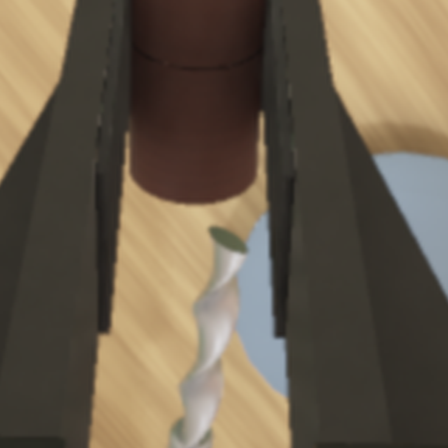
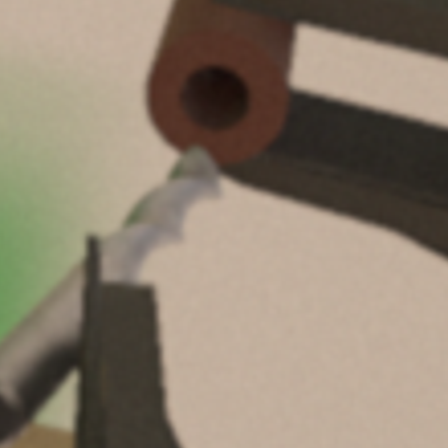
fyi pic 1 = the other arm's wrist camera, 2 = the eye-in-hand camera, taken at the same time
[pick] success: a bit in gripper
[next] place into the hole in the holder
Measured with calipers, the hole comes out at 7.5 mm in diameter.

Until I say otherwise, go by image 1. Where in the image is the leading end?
[228, 239]
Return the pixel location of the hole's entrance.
[193, 167]
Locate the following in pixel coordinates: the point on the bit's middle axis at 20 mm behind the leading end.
[206, 354]
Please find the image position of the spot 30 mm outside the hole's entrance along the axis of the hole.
[186, 377]
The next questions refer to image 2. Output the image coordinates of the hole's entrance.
[215, 98]
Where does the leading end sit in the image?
[205, 173]
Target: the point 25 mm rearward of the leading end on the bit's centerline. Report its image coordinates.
[135, 250]
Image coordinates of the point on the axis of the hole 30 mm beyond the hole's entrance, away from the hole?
[186, 221]
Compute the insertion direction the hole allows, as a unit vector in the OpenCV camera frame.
[0.15, -0.33, 0.93]
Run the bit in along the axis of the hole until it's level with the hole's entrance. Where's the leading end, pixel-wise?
[213, 137]
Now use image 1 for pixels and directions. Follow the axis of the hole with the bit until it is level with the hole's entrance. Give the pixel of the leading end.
[230, 170]
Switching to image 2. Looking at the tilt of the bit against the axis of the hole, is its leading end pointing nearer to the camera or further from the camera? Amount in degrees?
5 degrees further
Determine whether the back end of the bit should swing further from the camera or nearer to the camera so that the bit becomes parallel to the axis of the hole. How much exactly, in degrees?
5 degrees further
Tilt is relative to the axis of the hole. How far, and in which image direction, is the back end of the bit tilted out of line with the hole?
11° to the left
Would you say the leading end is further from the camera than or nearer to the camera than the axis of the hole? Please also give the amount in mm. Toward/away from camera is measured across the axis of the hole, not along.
4.3 mm further
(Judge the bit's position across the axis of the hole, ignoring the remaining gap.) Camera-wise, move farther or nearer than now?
Nearer
